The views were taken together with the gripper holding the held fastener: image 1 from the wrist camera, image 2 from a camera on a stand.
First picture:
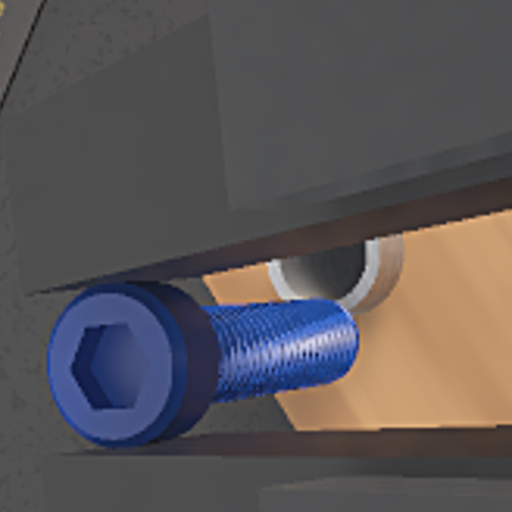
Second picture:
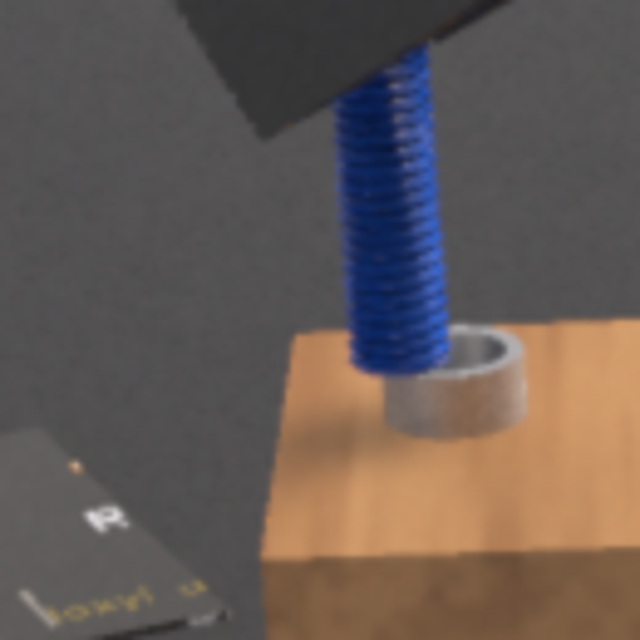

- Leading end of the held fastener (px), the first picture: x=320, y=341
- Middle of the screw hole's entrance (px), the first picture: x=322, y=255
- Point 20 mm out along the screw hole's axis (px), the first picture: x=213, y=258
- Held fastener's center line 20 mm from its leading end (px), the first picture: x=211, y=354
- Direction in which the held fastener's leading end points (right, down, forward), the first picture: [0.58, -0.16, 0.80]
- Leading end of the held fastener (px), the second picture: x=399, y=360
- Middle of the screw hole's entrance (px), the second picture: x=451, y=351
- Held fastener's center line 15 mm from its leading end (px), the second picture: x=386, y=176
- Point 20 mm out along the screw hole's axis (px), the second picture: x=434, y=108
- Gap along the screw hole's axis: 1.9 mm
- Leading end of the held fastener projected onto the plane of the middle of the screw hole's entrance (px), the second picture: x=401, y=384
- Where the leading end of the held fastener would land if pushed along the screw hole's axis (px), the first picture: x=330, y=340
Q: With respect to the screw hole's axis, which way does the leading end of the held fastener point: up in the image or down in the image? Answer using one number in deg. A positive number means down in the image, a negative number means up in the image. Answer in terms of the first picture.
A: 0
